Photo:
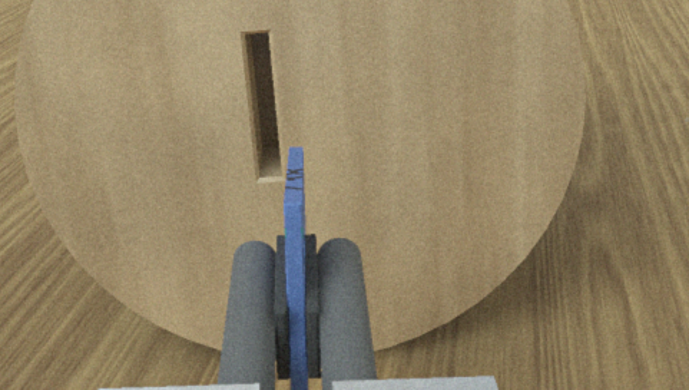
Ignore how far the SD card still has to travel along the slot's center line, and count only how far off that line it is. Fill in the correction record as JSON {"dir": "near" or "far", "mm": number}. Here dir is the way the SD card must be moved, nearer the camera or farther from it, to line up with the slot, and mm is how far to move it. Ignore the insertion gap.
{"dir": "near", "mm": 11.8}

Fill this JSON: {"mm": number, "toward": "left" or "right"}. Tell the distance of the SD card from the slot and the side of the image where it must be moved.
{"mm": 6.2, "toward": "left"}

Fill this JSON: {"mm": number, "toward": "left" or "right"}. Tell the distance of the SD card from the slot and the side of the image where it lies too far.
{"mm": 6.2, "toward": "right"}

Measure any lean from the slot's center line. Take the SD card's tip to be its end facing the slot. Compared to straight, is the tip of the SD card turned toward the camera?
No

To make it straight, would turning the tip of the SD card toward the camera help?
Yes

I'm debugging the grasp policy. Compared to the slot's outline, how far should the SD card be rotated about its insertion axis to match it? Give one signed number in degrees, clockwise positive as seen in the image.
-3°
